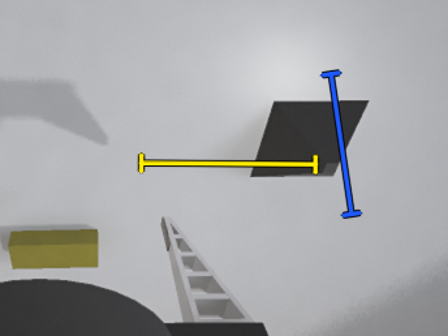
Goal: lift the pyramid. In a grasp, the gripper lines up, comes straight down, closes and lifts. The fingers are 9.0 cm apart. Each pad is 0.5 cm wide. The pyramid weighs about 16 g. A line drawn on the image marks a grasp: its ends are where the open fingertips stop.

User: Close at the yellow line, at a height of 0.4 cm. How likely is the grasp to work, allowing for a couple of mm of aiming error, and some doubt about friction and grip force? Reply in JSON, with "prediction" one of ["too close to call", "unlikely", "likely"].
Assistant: {"prediction": "unlikely"}
